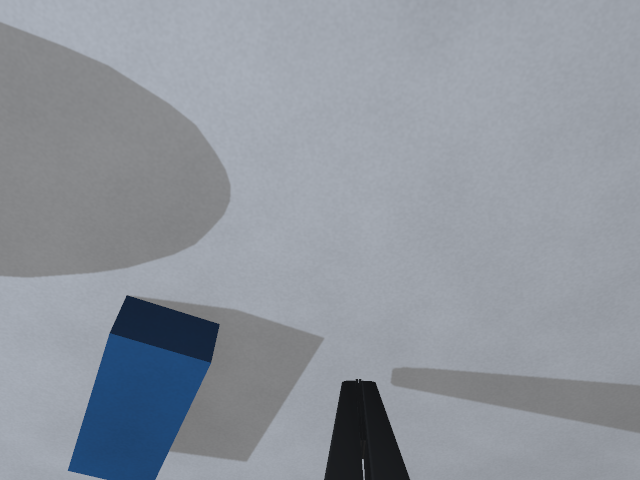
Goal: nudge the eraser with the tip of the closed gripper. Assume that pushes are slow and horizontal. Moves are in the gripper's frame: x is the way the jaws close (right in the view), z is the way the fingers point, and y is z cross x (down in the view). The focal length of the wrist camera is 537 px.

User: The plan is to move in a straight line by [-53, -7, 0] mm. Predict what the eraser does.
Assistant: It slides, and turns counterclockwise by about 35° (seen from above).

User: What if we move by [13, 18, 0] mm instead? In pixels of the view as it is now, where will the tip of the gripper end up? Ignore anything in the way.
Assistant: [404, 433]
